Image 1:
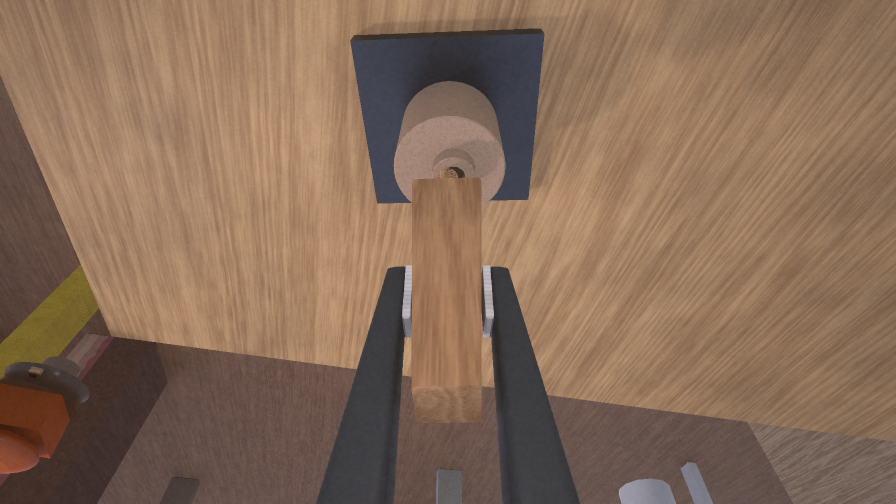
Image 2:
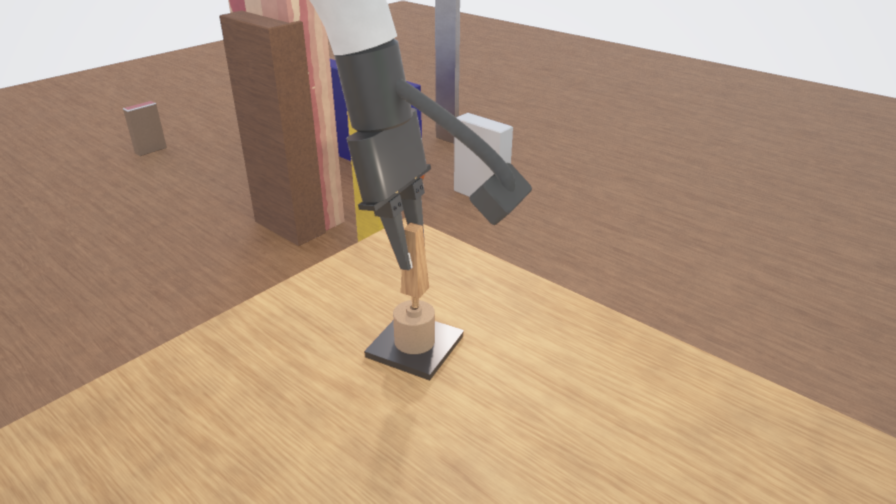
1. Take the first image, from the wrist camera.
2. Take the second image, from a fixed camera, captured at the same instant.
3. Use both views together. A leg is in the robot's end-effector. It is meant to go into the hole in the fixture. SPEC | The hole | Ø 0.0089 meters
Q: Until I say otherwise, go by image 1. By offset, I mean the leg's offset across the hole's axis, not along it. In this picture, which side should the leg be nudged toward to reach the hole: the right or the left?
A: It should be nudged toward the right.

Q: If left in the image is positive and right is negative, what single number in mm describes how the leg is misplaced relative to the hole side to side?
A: +2.2 mm
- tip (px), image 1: x=447, y=176
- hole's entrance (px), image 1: x=453, y=177
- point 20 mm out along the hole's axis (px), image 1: x=453, y=206
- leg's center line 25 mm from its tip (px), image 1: x=447, y=213
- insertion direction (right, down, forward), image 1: [0.01, -0.64, 0.77]
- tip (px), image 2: x=415, y=306
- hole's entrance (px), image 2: x=414, y=307
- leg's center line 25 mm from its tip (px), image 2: x=414, y=287
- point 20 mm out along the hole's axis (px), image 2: x=413, y=292
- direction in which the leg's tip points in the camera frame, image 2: [0.00, 0.84, 0.54]
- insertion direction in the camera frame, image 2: [0.00, 0.85, 0.53]
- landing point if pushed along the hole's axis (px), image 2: x=415, y=306
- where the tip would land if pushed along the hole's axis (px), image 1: x=447, y=176

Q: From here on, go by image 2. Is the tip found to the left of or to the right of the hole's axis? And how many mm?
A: 1.7 mm right

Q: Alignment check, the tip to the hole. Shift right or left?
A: left
